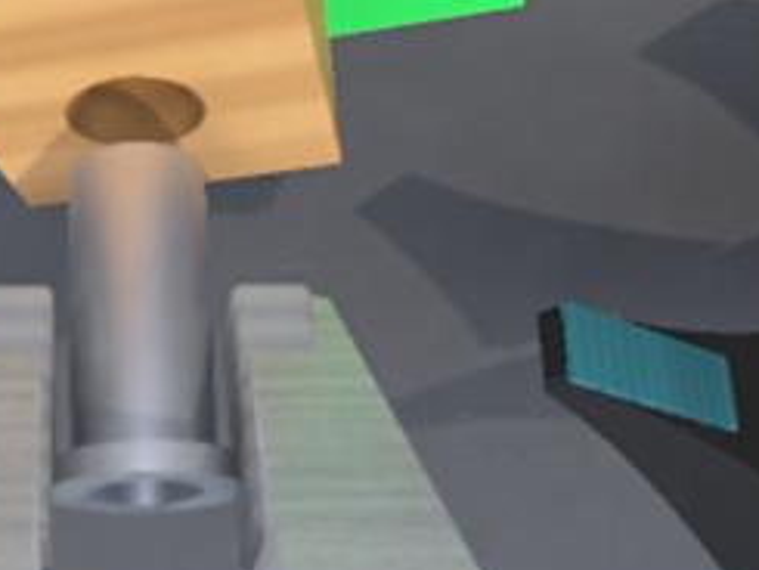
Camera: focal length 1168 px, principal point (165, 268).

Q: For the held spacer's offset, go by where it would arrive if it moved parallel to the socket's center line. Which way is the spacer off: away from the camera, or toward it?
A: away
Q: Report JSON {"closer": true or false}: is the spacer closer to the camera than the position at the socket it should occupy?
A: {"closer": false}
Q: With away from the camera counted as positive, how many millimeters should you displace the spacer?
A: -2.2 mm
